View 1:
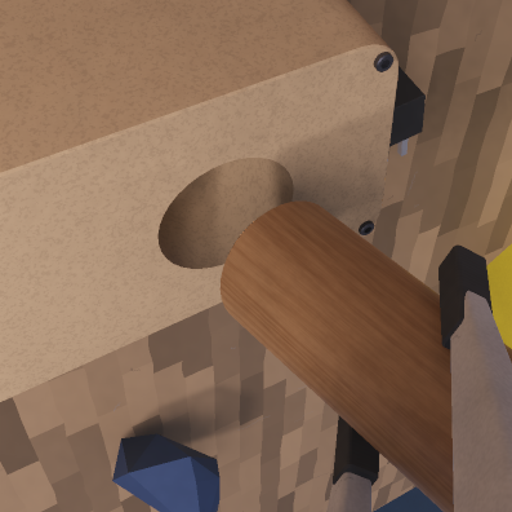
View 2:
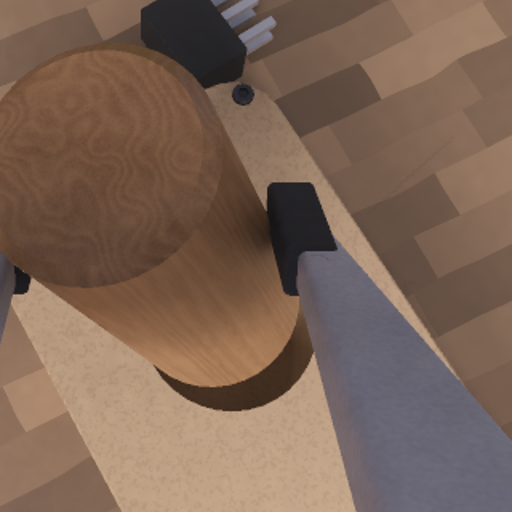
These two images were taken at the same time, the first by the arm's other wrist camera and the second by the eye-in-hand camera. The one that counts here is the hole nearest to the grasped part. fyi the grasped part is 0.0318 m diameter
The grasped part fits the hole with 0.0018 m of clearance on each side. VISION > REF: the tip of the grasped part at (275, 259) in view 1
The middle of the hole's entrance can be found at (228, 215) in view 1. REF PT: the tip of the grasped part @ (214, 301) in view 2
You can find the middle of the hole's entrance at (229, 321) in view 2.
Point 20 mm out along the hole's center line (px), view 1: (269, 274)
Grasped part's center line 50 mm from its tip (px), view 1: (426, 385)
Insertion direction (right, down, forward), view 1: [-0.56, -0.72, 0.40]
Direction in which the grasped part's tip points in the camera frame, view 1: [-0.68, -0.53, 0.50]
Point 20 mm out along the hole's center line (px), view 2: (237, 299)
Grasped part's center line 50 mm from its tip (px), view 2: (146, 221)
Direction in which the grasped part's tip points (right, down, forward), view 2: [0.24, 0.37, 0.90]
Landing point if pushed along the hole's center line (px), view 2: (209, 321)
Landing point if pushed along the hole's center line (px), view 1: (234, 202)
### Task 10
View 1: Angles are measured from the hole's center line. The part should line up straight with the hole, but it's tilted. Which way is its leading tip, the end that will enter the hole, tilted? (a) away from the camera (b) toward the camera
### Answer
a
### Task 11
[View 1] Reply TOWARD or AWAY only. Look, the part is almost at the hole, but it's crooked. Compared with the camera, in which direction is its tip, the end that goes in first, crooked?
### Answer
AWAY
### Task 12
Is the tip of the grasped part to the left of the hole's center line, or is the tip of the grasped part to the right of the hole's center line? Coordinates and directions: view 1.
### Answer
Right
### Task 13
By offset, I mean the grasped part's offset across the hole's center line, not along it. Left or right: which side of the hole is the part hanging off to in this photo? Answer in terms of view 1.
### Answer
right
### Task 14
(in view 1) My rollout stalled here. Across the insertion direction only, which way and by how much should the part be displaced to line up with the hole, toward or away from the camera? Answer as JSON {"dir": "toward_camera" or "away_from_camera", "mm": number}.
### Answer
{"dir": "away_from_camera", "mm": 3}
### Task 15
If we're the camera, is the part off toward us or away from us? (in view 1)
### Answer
toward us
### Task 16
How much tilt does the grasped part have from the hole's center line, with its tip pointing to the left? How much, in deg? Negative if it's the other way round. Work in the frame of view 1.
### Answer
11.5
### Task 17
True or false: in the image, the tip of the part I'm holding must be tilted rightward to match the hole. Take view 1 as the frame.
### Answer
True
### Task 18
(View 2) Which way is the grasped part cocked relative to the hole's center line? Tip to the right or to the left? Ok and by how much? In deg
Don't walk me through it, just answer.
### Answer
Right, 14.4 degrees
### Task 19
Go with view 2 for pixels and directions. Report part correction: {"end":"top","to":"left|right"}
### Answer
{"end":"top","to":"right"}
